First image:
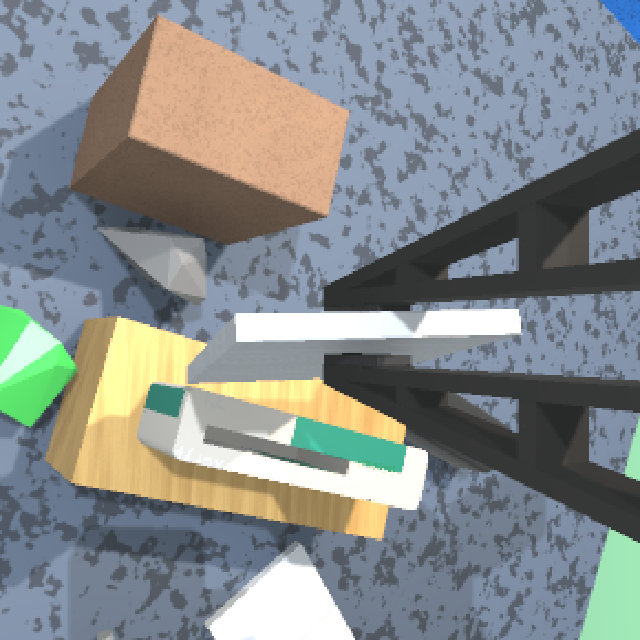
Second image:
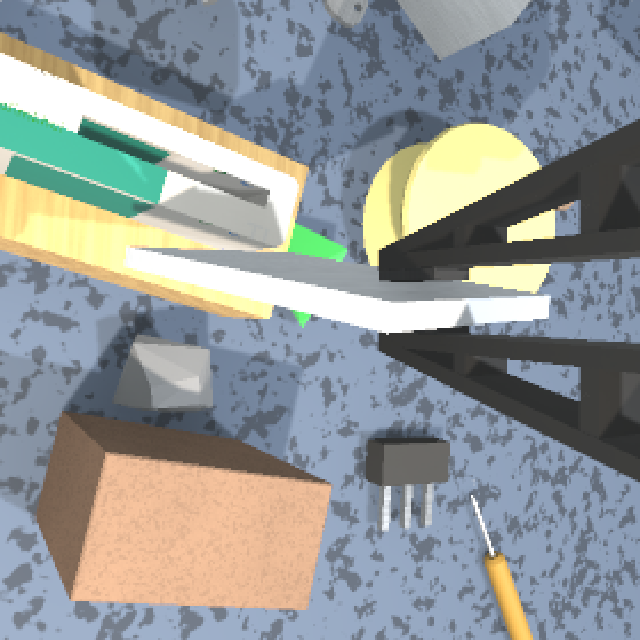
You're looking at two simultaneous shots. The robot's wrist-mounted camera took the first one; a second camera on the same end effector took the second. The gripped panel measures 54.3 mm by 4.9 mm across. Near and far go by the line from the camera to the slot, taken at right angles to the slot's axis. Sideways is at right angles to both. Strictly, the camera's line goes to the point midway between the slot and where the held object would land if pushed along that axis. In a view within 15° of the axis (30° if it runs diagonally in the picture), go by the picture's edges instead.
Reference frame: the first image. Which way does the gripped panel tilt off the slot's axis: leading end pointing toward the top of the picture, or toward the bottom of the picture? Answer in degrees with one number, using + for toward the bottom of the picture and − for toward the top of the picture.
6
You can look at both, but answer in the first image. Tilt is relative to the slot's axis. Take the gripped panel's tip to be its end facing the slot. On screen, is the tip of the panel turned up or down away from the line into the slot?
down
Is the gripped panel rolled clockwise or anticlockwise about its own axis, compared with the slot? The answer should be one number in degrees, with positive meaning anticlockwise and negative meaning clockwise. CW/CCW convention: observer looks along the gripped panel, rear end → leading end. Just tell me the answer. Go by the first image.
16
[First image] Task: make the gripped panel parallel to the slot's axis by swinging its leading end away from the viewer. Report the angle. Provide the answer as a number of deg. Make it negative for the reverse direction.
-18
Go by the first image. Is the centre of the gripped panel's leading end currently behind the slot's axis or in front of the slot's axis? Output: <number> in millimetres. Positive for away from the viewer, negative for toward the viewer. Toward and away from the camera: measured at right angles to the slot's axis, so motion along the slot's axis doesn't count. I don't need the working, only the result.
-12.5
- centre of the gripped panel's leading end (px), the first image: [277, 372]
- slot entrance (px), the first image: [280, 451]
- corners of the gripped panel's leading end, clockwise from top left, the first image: [186, 367], [362, 361], [364, 377], [186, 383]
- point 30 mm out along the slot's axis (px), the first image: [338, 469]
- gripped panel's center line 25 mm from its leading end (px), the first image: [301, 361]
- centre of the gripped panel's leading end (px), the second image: [216, 258]
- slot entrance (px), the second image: [180, 164]
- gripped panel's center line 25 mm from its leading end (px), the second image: [281, 271]
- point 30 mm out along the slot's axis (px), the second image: [221, 140]
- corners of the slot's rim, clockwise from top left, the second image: [83, 114], [270, 190], [265, 208], [76, 134]
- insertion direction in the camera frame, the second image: [-0.46, 0.00, 0.89]
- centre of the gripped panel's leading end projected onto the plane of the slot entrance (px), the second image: [204, 260]
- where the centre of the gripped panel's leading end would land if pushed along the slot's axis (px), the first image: [262, 370]
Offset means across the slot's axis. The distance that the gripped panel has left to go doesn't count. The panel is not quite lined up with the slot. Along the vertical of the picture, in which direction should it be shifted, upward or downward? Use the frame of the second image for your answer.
Upward
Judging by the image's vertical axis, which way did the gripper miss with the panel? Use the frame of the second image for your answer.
Down
